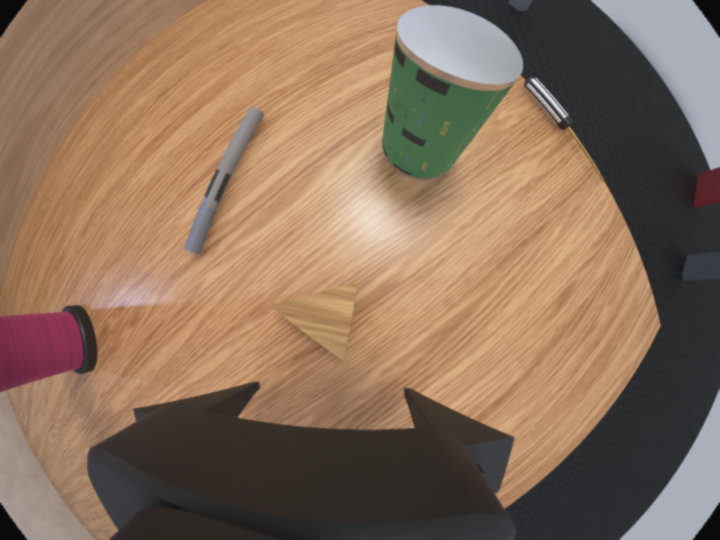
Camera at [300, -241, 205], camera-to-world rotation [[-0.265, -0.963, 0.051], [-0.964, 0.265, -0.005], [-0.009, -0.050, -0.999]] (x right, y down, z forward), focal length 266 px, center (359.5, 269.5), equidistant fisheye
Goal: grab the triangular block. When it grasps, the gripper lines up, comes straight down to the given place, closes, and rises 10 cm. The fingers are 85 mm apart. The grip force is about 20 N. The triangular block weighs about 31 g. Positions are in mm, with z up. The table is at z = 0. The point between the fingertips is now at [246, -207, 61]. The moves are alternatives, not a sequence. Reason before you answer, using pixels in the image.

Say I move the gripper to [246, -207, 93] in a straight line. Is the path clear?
Path of the gripper's tip: [329, 390] to [321, 416]
Height above the table: 61 mm to 93 mm
Nothing is in the way.
Answer: Yes

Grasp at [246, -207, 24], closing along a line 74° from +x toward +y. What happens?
Open fingertips: [277, 367] and [396, 371]
Their height above the table: 24 mm
Way in: clear.
Between the pads: nothing. They close 9 mm to the side of it.
Answer: The fingers miss it, and close on air.

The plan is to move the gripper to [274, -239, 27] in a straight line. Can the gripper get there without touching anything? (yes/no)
Path of the gripper's tip: [329, 390] to [370, 321]
Height above the table: 61 mm to 27 mm
After 46 mm, a finger hits the triangular block at [298, 327].
Answer: no
